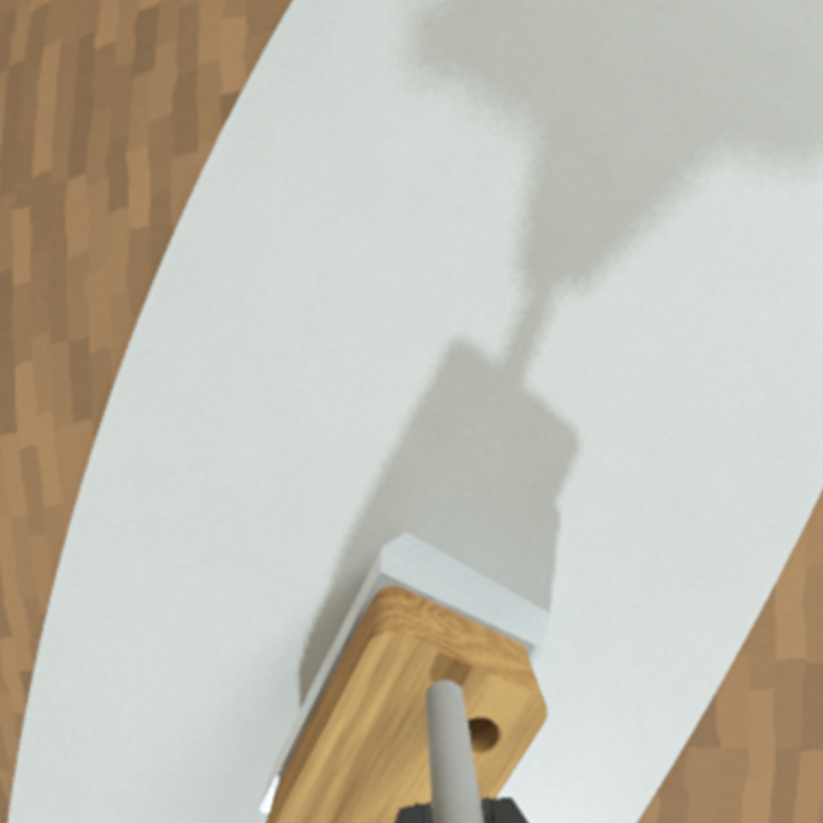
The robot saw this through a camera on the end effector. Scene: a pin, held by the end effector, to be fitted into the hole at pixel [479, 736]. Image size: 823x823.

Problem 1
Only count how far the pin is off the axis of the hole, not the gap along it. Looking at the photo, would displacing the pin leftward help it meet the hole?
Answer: No

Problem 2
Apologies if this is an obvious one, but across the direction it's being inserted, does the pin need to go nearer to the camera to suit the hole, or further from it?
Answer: further

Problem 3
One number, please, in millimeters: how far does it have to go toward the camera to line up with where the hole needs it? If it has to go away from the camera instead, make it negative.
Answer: -12.3 mm
